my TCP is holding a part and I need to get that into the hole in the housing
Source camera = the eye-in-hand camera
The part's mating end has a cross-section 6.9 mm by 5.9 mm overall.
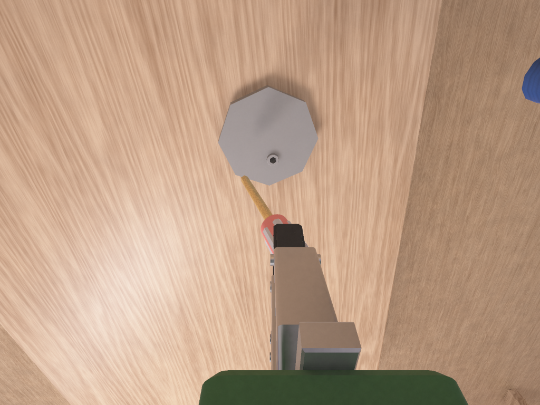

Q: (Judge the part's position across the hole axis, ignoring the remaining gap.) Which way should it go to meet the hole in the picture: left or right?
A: Right
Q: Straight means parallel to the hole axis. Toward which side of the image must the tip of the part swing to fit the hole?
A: Right
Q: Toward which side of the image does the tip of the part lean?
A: Left
